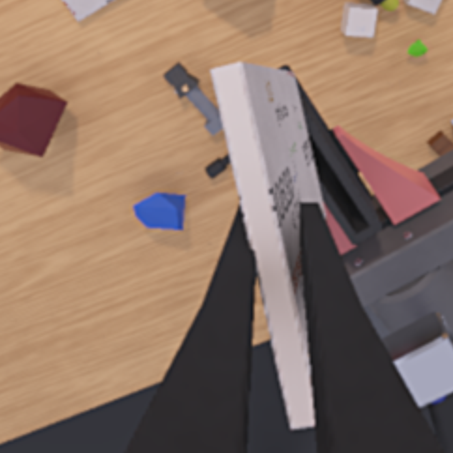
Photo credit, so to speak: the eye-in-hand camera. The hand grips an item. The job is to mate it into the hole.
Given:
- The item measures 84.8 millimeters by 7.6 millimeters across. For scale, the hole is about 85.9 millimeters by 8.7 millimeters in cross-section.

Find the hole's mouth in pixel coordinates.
[322, 168]
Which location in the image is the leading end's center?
[306, 167]
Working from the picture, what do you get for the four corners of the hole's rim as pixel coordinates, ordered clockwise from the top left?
[270, 106], [284, 96], [370, 227], [356, 235]
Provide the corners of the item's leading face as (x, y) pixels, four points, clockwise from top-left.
[278, 76], [292, 73], [334, 258], [319, 261]
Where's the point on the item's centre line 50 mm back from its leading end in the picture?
[294, 191]
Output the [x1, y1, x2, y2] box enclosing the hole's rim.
[270, 96, 370, 235]
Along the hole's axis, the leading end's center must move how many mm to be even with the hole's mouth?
34.5 mm
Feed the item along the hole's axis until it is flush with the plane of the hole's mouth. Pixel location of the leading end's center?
[302, 140]
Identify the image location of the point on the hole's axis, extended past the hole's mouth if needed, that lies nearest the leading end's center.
[329, 199]
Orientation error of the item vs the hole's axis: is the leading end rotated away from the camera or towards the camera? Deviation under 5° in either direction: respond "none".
away
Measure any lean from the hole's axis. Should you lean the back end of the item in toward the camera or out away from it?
away
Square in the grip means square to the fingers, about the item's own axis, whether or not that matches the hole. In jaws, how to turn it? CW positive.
+14°
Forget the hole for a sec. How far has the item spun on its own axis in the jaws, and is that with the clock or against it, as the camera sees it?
14 degrees against the clock
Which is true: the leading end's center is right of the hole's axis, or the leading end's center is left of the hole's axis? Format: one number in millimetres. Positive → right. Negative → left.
-7.2
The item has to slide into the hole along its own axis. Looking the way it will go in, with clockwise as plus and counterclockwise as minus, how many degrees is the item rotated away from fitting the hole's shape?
+19°
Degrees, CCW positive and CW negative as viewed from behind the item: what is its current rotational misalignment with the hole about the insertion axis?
-19°
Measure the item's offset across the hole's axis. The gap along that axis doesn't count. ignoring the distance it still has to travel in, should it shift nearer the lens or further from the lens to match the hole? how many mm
further from the lens, 17.3 mm
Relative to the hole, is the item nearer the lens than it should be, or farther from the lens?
Nearer
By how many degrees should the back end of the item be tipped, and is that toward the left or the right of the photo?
5°, toward the right.
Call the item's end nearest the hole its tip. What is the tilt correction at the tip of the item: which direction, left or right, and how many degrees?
Left, 5°
